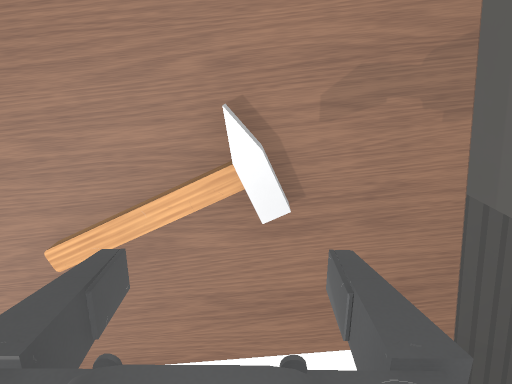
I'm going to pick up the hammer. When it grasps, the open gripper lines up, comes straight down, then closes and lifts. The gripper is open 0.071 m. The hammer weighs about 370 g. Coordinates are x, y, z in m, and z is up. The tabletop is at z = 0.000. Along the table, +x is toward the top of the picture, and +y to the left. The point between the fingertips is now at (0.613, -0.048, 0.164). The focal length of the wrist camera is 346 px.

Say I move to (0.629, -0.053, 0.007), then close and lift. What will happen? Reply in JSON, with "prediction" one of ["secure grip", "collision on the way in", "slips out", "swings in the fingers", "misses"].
{"prediction": "secure grip"}

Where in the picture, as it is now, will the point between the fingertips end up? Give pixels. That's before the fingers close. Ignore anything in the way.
(250, 147)

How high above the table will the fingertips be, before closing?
0.007 m

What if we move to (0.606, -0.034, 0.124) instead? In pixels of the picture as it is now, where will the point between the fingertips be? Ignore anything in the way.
(205, 238)

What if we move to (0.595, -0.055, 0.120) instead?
(251, 255)

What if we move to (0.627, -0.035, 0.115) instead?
(210, 190)

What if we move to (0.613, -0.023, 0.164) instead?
(158, 268)

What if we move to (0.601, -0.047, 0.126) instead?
(233, 249)

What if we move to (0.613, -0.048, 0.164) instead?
(227, 269)

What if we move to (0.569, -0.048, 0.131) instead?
(235, 313)

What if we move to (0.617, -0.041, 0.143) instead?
(217, 233)
